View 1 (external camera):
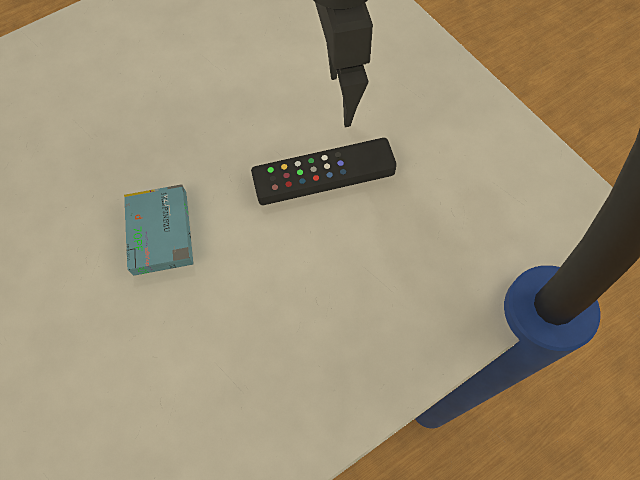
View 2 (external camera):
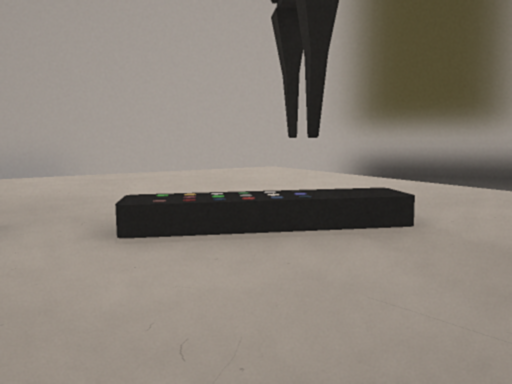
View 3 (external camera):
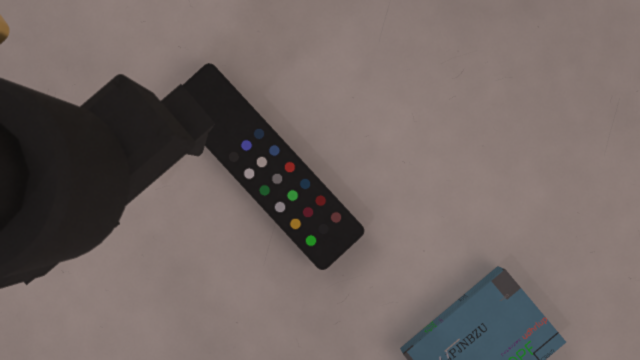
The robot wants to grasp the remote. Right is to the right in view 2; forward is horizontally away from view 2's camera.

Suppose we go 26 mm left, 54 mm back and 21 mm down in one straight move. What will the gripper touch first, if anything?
Nothing
